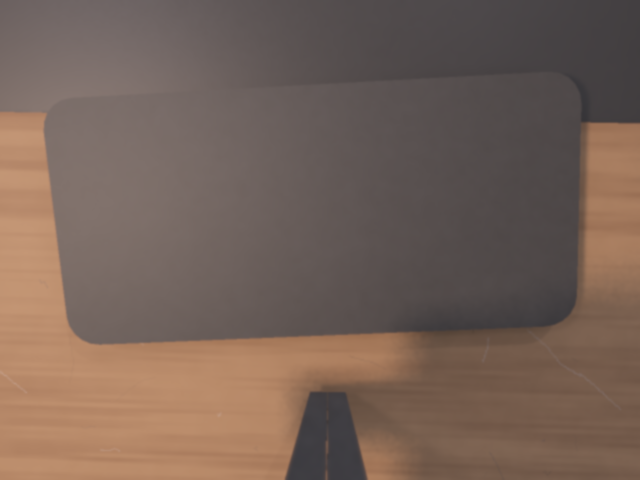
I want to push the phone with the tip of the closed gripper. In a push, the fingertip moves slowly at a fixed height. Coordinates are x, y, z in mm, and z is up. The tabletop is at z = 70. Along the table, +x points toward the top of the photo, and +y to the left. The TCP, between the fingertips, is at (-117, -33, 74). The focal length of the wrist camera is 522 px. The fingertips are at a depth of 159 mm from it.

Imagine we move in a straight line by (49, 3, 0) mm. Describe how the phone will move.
It slides along with almost no turn.
